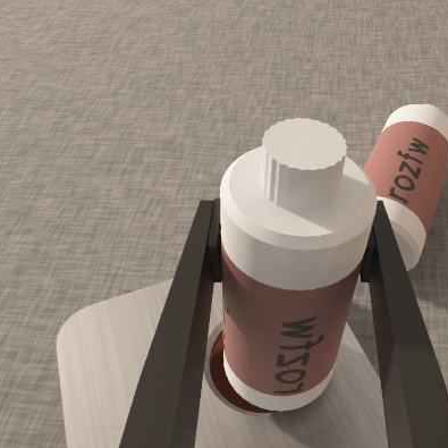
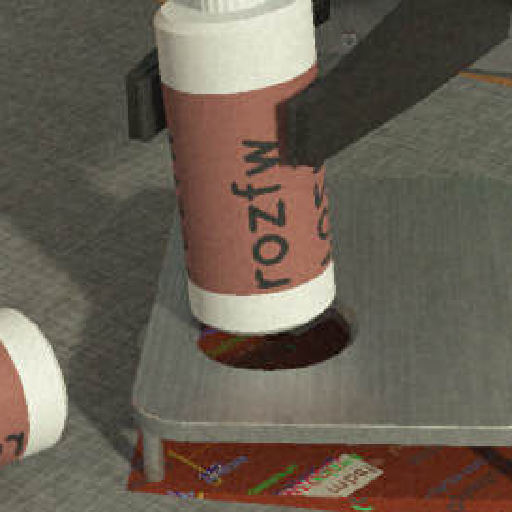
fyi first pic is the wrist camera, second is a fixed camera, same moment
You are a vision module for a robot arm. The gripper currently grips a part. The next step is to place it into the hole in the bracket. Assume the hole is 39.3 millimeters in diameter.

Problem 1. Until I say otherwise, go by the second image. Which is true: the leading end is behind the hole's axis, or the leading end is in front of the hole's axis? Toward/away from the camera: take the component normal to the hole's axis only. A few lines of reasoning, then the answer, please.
The second image: leading end at [263, 304], hole at [272, 326]
The first image: leading end at [278, 360], hole at [265, 354]
Let g be the gap along the axis, d the offset away from the second image's camera, and s the offset to the right in the second image
s ≈ -2.3 mm
In the second image it looks 5.8 mm out along the axis: 0.87 g + 0.5 d = 5.8
In the first image it looks -2.1 mm out along the axis: 0.5 g - 0.81 d - 0.32 s = -2.1
Solving: g = 3.4 mm, d = 5.6 mm
So: Behind
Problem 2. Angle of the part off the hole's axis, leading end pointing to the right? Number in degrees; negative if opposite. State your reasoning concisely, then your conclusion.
Leading end at [263, 304]
50 mm back along its center line: [243, 120]
If it were straight, that would be at [258, 122]
The difference has a component of 14.7 px to the left
At about 4.2 px/mm, that's 14.7 / 4.2 = 3.5 mm
Its rear end leans asin(3.5 / 50) = 4° that way, so its leading end points to the right
So: 4
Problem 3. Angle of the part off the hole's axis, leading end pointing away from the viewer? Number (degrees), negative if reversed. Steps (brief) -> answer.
If it were straight, the part would be seen about 61° from end-on
It's seen about 63° from end-on
Its rear end leans 63 - 61 = 2° away from the viewer, so its leading end points toward the viewer
So: -2
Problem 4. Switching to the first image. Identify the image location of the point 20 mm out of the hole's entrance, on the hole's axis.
[263, 322]
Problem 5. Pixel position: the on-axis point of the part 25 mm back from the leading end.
[283, 317]
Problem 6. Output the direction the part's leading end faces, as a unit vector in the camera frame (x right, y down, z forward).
[-0.08, 0.72, 0.69]
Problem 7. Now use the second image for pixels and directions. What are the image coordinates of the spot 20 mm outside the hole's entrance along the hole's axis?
[271, 256]
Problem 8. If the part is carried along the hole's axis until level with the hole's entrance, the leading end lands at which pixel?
[263, 316]
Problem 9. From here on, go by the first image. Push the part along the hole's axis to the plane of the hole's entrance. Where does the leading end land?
[278, 365]
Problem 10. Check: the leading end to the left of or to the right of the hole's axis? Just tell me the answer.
Right
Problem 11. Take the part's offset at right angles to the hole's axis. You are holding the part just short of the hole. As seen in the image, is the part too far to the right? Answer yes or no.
Yes
